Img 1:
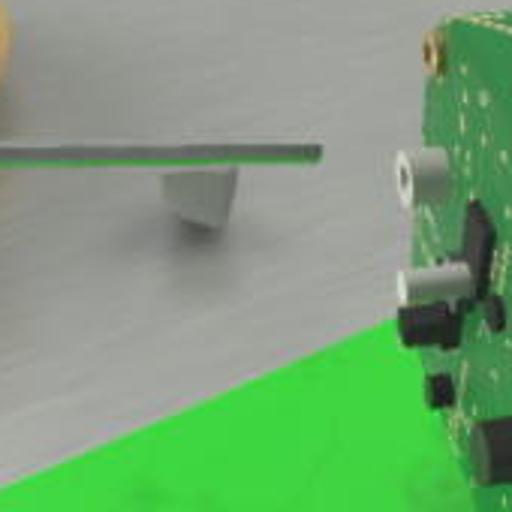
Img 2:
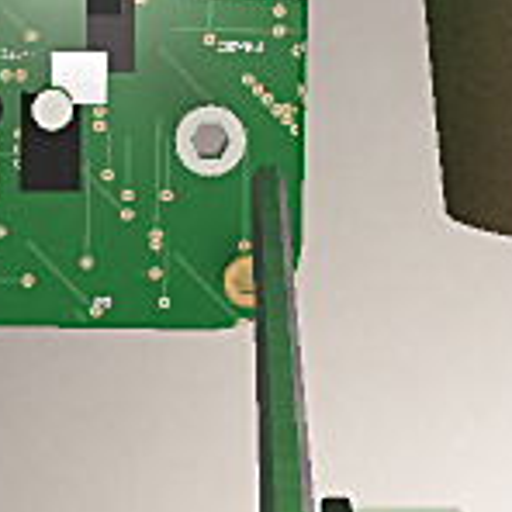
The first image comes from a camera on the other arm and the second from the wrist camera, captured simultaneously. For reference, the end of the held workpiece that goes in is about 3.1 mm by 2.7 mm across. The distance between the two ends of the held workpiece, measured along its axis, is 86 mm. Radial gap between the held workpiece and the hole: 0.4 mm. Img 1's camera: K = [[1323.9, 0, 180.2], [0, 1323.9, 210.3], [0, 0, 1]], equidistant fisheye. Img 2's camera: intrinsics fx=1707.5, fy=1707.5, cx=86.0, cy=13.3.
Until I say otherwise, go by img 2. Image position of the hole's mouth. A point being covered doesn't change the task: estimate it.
(210, 140)
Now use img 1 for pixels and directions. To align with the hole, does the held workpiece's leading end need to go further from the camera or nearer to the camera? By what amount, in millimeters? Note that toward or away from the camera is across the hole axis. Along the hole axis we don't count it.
2.3 mm nearer
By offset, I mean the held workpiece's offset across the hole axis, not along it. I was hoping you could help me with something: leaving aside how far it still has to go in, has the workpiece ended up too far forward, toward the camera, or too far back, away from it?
back
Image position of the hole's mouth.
(404, 179)
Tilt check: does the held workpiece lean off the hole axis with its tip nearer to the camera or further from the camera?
Further
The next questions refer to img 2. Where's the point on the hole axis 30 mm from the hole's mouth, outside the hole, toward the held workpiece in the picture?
(238, 188)
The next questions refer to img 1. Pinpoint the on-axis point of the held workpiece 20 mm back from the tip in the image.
(154, 151)
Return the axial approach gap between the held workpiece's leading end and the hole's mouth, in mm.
9.2
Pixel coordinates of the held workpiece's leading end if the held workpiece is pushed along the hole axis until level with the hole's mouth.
(394, 141)
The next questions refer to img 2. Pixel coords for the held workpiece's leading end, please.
(267, 178)
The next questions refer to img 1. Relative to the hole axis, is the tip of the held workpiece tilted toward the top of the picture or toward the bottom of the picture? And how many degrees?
5° down
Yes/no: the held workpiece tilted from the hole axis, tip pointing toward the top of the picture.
No
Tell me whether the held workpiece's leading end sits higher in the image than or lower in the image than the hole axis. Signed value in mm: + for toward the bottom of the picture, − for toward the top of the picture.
-4.5
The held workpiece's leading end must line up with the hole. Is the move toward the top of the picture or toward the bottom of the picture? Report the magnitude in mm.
4.5 mm down
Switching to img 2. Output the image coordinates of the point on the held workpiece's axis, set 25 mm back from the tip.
(273, 283)
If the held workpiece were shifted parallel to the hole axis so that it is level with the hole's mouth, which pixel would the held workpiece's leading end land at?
(257, 164)
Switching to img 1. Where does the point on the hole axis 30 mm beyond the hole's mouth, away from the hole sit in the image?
(149, 208)
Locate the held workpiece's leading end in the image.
(319, 150)
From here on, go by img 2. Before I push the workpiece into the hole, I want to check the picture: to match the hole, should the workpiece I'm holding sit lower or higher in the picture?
higher
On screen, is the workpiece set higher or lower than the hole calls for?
lower
